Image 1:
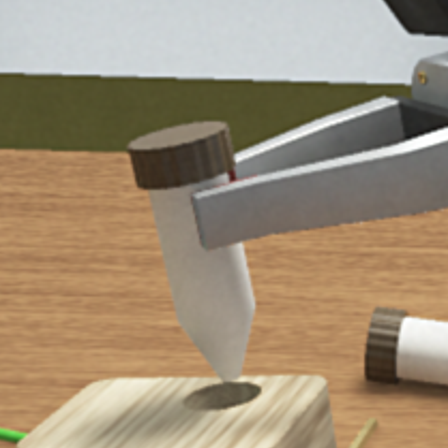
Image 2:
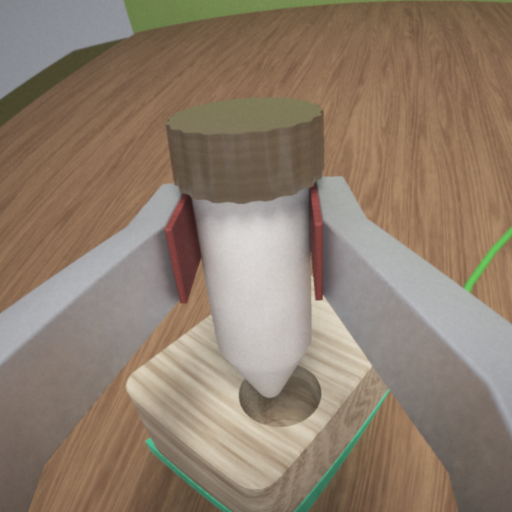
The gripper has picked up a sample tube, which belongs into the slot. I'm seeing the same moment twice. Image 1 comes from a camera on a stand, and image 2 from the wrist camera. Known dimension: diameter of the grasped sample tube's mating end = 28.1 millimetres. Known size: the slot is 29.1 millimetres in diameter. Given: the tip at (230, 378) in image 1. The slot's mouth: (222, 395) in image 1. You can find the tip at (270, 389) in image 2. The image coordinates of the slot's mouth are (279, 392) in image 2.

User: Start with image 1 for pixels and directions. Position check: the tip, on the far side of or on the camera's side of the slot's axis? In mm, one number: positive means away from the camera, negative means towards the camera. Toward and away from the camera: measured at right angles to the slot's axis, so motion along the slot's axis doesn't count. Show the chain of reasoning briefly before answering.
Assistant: Image 1: tip at (230, 378), slot at (222, 395)
Image 2: tip at (270, 389), slot at (279, 392)
Let g be the gap along the axis, d the offset away from image 1's camera, and s the offset to the right in image 1
s ≈ 4.2 mm
In image 1 it looks 5.8 mm out along the axis: 0.94 g + 0.34 d = 5.8
In image 2 it looks -3.1 mm across the axis (right is positive): 0.96 d - 0.29 s = -3.1
Solving: g = 6.9 mm, d = -2.0 mm
So: -2.0

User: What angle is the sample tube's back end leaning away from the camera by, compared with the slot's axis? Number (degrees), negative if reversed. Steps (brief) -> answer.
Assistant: If it were straight, the sample tube would be seen about 71° from end-on
It's seen about 70° from end-on
Its back end leans 71 - 70 = 1° towards the camera, so its tip points away from the camera
So: -1

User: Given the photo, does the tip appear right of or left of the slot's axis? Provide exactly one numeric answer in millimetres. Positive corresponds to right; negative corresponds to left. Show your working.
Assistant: Tip at (230, 378), slot at (222, 395)
Gap along the axis ≈ 6.9 mm
Pushed straight in, it lands at (233, 395)
Its miss has a component of 11.5 px right
Scale that way ≈ 2.77 px/mm
Offset = 11.5 / 2.77 = 4.2 mm
So: 4.2
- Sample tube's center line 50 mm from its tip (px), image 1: (201, 247)
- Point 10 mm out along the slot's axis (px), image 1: (217, 370)
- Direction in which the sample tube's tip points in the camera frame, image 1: [0.21, 0.93, 0.30]
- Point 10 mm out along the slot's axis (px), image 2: (278, 375)
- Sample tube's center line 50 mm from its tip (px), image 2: (257, 266)
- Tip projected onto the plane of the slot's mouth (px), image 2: (271, 401)

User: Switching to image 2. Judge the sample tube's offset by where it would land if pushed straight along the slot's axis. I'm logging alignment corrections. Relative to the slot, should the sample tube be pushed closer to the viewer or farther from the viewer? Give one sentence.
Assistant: It should be pushed farther from the viewer.
